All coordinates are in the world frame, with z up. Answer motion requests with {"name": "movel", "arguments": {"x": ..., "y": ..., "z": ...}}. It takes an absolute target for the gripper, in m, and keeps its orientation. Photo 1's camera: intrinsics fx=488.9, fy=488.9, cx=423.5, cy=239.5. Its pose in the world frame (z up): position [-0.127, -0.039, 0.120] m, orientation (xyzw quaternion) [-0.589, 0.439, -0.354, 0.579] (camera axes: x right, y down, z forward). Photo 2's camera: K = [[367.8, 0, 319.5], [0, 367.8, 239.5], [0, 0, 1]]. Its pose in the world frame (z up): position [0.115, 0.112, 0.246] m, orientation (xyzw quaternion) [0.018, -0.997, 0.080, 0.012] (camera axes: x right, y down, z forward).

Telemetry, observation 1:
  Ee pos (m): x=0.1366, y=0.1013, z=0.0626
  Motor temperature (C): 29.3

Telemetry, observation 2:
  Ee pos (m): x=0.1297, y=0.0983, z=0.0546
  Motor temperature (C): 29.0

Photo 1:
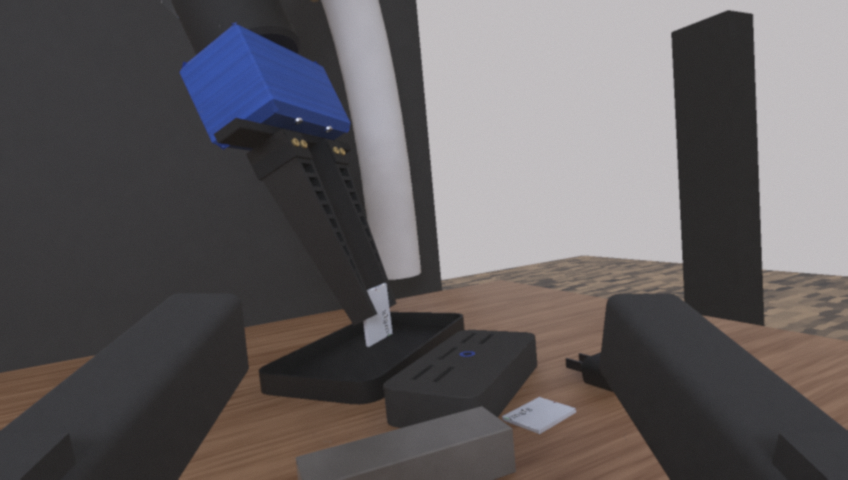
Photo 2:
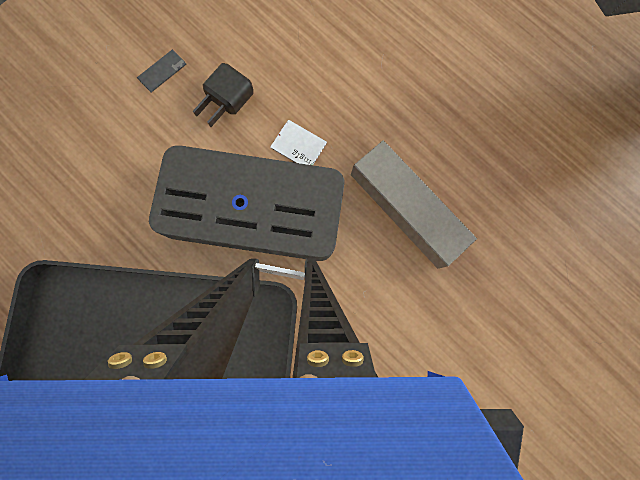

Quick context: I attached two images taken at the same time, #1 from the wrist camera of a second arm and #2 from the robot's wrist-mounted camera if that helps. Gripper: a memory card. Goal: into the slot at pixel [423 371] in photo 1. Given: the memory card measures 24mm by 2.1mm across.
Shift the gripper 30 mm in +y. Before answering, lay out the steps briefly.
Now at x=0.1297, y=0.0983, z=0.0546
Move by x=0.0000, y=0.0300, z=0.0000
x: 0.1297 + 0.0000 = 0.1297
y: 0.0983 + 0.0300 = 0.1283
z: 0.0546 + 0.0000 = 0.0546
=> {"name": "movel", "arguments": {"x": 0.1297, "y": 0.1283, "z": 0.0546}}
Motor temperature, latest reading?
29.0 C
